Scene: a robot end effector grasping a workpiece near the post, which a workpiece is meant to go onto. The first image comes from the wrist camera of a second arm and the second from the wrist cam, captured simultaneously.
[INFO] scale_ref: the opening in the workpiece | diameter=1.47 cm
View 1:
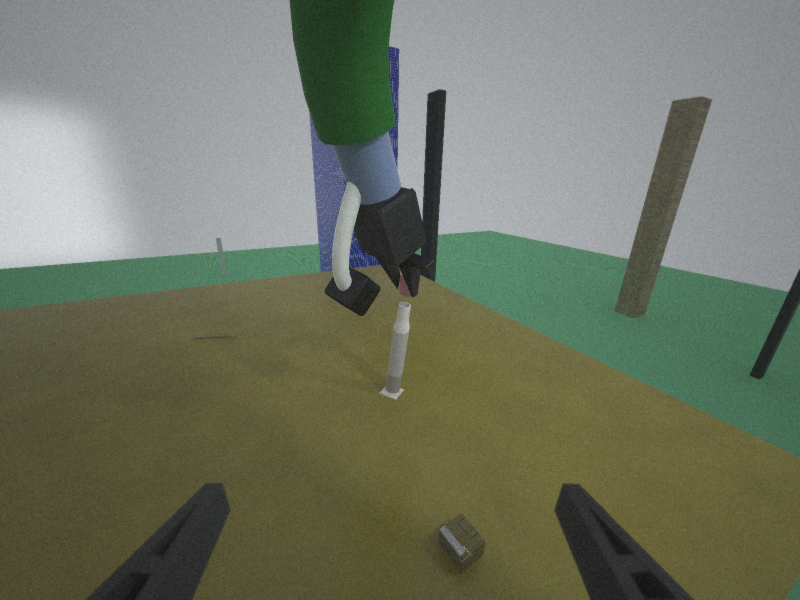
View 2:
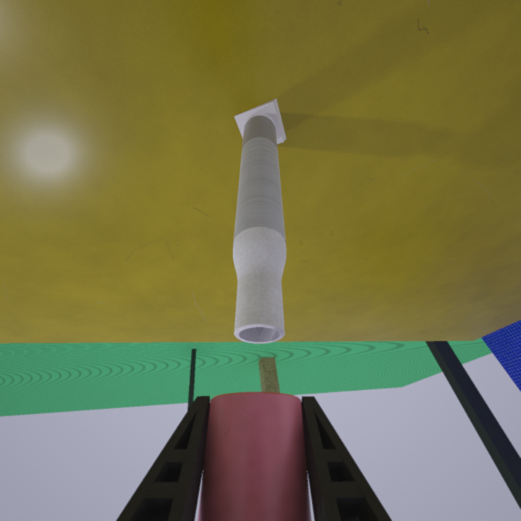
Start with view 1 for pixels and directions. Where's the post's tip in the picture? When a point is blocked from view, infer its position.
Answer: (404, 304)

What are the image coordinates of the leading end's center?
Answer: (407, 292)

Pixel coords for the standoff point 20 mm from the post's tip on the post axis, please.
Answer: (407, 287)

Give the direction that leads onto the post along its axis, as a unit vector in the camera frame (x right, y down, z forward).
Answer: [-0.13, 0.91, 0.40]

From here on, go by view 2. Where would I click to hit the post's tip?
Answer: (259, 335)

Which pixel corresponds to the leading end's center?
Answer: (255, 399)

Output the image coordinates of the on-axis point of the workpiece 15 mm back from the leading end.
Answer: (254, 493)

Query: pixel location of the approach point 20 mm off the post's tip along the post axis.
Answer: (259, 430)

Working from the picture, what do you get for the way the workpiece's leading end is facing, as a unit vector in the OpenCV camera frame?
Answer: [0.00, -0.79, 0.61]

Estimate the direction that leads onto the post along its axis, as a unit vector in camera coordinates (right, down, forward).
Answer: [0.00, -0.79, 0.61]

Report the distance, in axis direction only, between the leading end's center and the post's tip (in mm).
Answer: 14.5 mm

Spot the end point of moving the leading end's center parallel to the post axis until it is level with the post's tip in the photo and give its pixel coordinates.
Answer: (256, 335)

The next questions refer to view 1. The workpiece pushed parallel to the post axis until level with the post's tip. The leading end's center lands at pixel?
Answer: (405, 305)

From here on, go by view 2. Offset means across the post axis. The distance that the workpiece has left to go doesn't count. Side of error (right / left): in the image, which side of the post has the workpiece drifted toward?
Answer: Left

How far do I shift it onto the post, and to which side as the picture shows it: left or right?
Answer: 0.8 mm to the right
